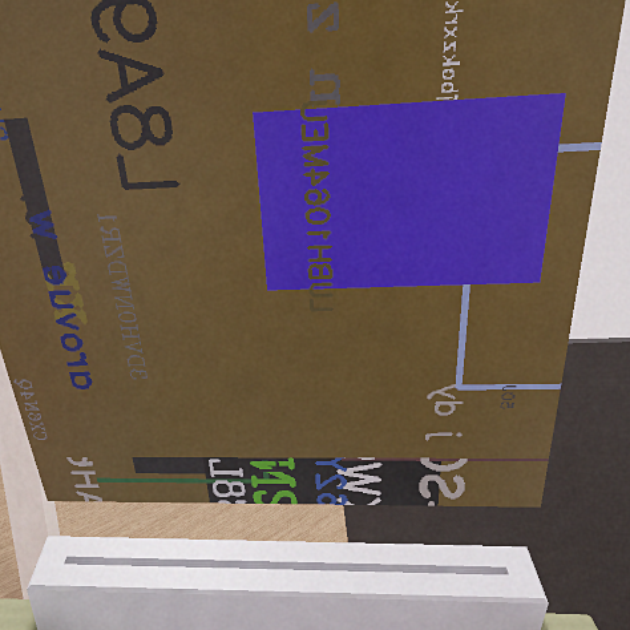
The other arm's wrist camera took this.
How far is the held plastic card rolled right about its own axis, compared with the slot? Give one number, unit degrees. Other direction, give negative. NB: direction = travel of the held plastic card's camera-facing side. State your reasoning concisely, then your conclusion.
Across its tip, its midline runs from (60, 499) to (525, 505)
Matched to the slot, that would run from (56, 508) to (521, 495)
So it's rolled about 3° left
Answer: -3
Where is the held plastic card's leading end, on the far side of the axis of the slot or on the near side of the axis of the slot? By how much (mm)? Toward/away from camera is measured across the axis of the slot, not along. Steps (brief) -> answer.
Tip at (282, 502), slot at (282, 565)
Gap along the axis ≈ 13.1 mm
Pushed straight in, it lands at (282, 582)
Its miss has a component of 17.2 px to the near side
Scale that way ≈ 6.77 px/mm
Offset = 17.2 / 6.77 = 2.5 mm
Answer: near side, 2.5 mm
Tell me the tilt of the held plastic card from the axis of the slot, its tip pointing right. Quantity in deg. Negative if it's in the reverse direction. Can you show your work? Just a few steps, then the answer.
Tip at (282, 502)
50 mm back along its center line: (241, 7)
If it were straight, that would be at (286, 5)
The difference has a component of 44.7 px left
At about 13.5 px/mm, that's 44.7 / 13.5 = 3.3 mm
Its rear end leans asin(3.3 / 50) = 4° that way, so its tip points right
Answer: +4
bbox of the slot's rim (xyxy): [72, 556, 499, 574]
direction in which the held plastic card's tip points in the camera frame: [0.08, 0.87, 0.49]
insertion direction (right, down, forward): [0.02, 0.87, 0.50]
